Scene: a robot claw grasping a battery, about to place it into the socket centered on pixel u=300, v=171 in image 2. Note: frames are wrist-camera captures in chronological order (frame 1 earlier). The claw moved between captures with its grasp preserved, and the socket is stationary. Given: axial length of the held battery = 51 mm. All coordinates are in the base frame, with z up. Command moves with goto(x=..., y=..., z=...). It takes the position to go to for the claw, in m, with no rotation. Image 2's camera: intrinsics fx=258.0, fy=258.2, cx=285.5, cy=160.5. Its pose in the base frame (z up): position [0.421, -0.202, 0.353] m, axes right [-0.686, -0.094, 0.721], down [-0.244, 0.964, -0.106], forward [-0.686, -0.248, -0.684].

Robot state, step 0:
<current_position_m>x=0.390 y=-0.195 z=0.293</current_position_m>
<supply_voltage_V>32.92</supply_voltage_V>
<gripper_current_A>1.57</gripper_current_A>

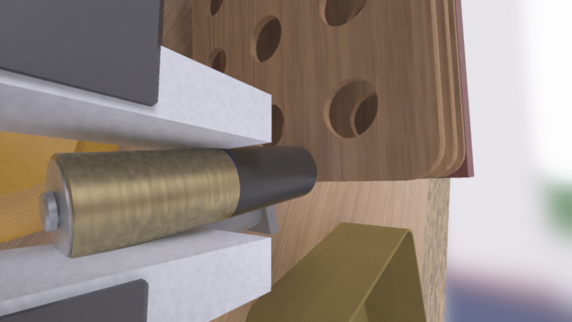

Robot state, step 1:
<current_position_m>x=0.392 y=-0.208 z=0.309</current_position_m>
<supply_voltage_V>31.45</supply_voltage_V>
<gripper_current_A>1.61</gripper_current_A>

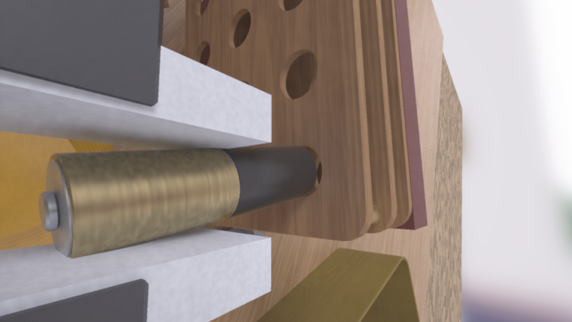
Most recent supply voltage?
31.45 V

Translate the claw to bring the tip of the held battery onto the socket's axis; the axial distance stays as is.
goto(x=0.392, y=-0.208, z=0.309)
